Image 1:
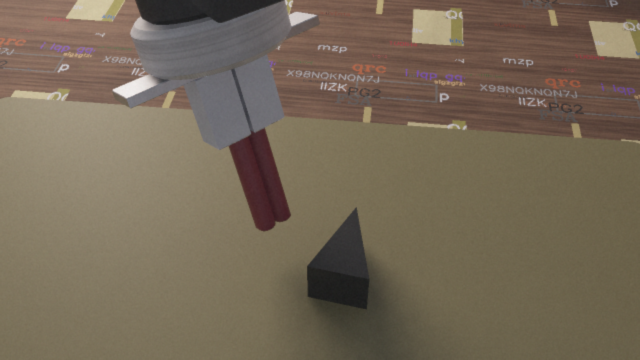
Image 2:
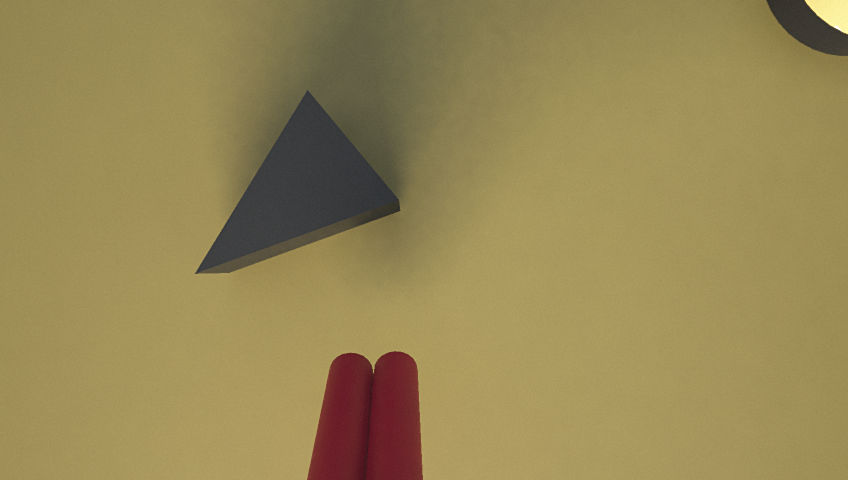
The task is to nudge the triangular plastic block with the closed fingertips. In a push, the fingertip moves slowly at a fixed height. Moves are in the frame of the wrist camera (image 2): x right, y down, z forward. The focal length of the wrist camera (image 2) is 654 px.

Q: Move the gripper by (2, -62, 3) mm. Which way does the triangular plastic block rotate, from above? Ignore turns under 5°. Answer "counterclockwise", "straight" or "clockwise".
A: counterclockwise

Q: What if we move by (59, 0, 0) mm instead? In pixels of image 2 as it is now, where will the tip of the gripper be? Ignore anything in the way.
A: (592, 374)
